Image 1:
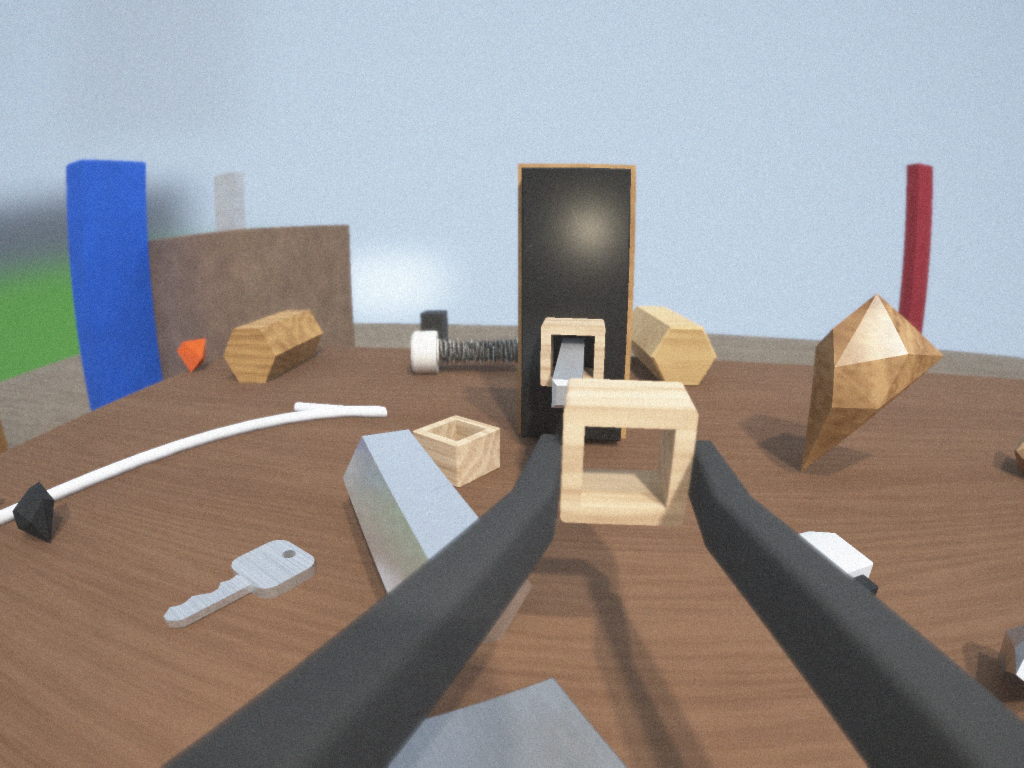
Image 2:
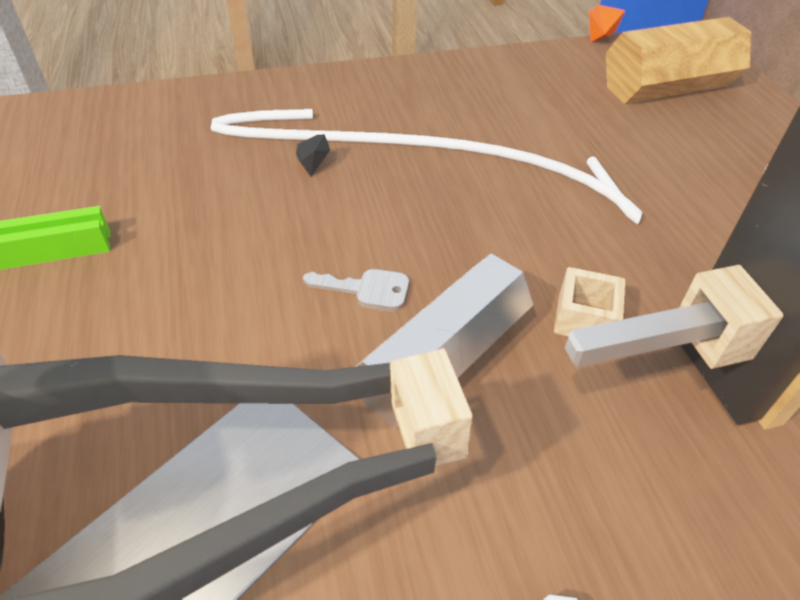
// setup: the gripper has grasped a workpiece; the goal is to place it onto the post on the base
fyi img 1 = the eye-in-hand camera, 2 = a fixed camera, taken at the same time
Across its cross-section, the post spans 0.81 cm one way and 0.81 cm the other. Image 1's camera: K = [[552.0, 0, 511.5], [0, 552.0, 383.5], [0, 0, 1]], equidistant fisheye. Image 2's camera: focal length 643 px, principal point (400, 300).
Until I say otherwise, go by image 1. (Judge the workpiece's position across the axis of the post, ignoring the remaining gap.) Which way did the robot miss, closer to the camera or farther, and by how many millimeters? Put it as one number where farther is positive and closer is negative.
-5.0 mm

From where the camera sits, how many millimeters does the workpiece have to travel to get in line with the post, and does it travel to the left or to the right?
12.9 mm, to the left

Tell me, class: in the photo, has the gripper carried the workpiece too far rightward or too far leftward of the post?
It has carried it too far rightward.

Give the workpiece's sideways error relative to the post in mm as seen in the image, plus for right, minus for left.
+12.9 mm

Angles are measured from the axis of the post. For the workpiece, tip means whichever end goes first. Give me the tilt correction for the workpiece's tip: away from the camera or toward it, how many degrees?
Away from the camera, 2°

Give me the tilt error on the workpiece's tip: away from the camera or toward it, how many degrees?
Toward the camera, 2°
